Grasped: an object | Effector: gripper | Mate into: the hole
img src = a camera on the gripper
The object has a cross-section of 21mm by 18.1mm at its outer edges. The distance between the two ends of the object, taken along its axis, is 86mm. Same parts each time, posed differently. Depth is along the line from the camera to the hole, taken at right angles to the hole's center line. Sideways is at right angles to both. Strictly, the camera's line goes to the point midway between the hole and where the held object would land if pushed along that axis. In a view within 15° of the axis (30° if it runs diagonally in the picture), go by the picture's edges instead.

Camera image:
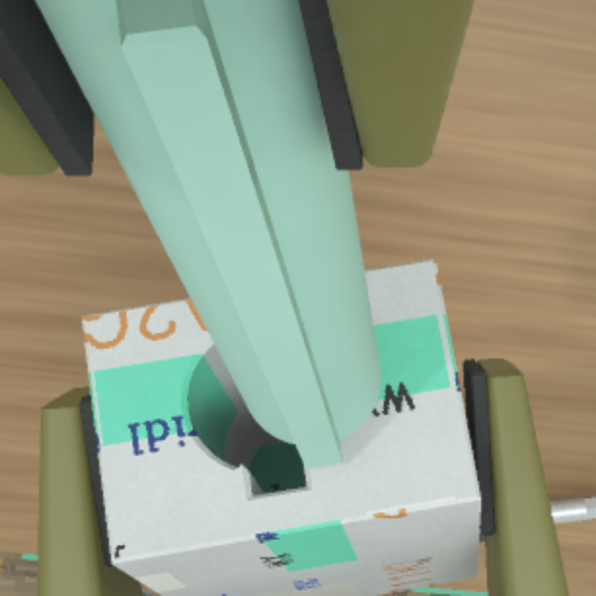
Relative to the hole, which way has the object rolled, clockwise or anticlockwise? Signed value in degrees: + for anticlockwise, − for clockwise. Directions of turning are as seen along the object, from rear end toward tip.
-0.7
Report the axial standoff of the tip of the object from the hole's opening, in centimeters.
0.20

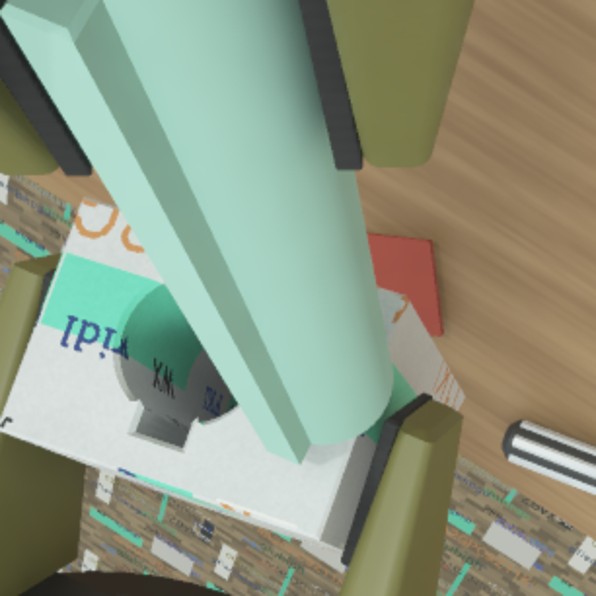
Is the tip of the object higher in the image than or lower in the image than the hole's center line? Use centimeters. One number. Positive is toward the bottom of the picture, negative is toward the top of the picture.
0.54
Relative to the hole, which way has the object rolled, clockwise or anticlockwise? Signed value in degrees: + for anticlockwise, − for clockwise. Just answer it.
-4.5
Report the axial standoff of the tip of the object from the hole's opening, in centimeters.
0.16

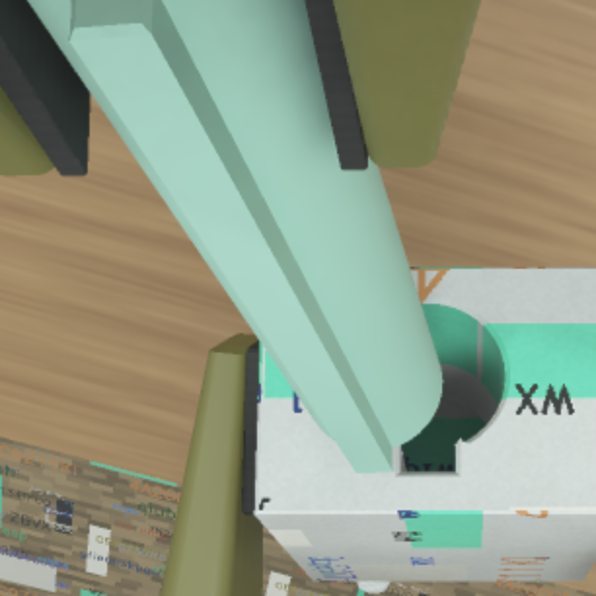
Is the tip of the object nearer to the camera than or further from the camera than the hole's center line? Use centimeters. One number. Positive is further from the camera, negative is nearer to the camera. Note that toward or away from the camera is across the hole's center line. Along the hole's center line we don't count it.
-0.11
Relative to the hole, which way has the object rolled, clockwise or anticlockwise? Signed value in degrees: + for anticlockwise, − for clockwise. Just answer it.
1.6
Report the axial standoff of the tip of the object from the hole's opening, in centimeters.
0.23

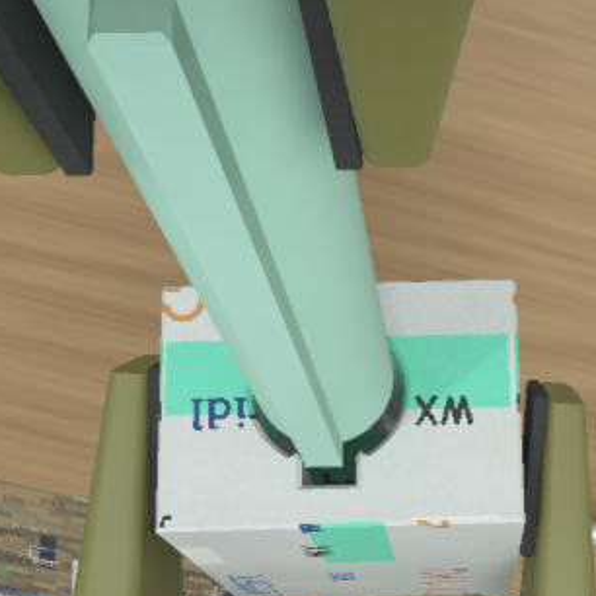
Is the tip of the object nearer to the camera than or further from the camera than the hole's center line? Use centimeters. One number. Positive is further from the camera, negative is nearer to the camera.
0.00
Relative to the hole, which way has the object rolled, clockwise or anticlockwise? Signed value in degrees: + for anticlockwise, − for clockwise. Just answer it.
0.0
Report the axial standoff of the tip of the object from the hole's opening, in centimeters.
0.35

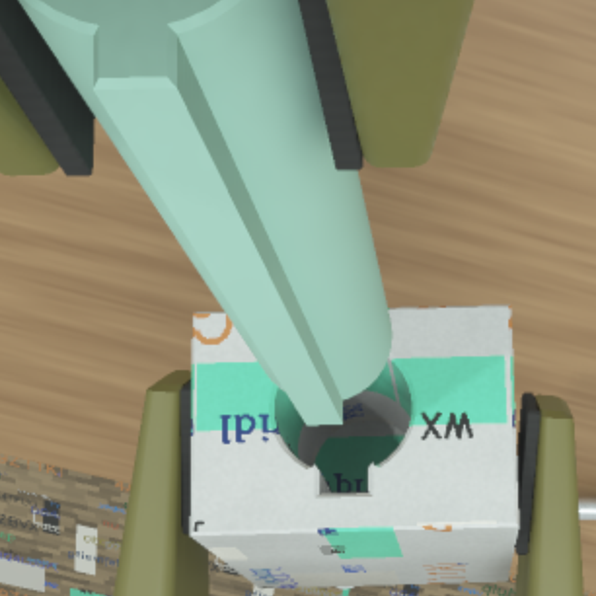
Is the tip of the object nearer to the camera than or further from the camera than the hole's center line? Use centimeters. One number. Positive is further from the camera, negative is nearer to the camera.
0.30
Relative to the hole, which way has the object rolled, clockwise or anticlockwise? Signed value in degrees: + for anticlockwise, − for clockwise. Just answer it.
0.0
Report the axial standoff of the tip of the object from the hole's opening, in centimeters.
2.07

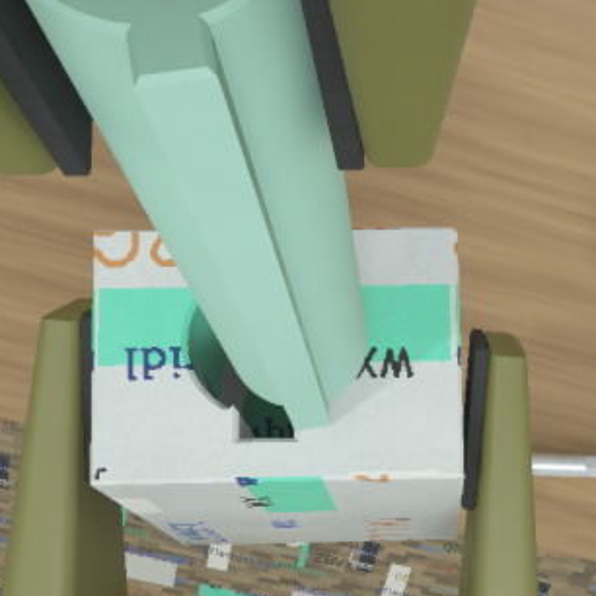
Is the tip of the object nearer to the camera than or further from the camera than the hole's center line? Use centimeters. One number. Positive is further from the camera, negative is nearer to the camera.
-0.20
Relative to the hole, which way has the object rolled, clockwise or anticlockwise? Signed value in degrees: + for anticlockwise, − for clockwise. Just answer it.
8.8
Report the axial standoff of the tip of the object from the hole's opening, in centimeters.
0.03

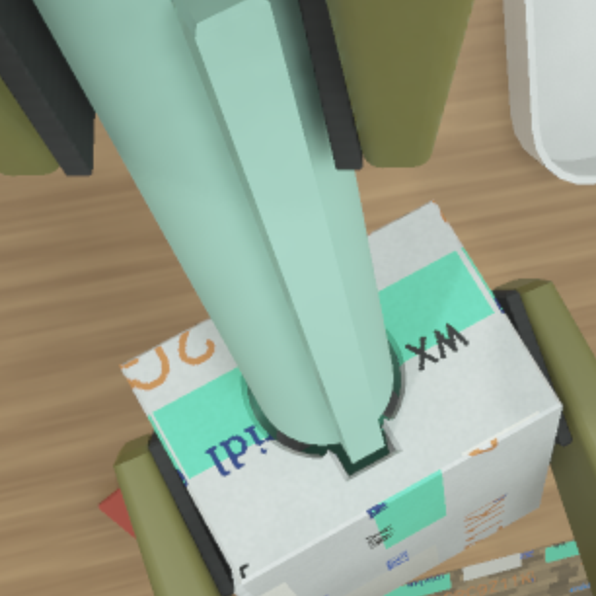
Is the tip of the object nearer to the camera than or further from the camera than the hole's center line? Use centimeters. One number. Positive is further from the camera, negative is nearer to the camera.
-0.09
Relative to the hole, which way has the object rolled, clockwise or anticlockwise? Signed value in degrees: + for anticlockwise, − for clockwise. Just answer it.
0.0
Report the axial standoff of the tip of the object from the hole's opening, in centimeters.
0.19

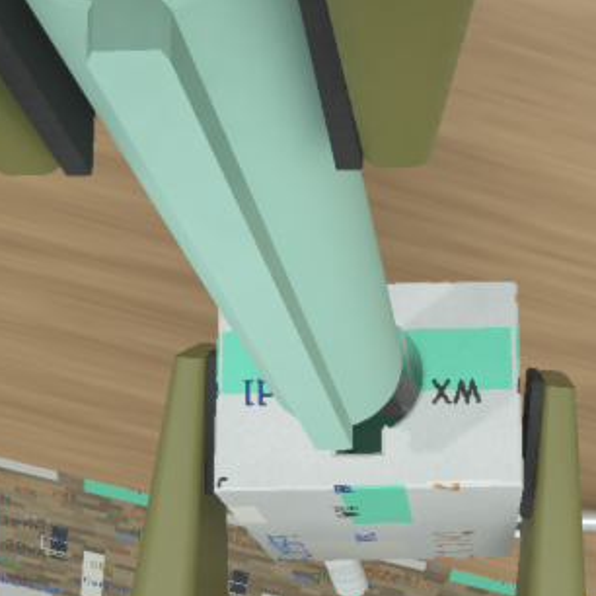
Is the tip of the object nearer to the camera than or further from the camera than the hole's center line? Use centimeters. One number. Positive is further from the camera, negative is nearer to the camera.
-0.95
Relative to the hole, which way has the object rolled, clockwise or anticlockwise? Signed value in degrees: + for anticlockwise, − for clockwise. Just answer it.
0.5
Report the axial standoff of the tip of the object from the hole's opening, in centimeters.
3.03
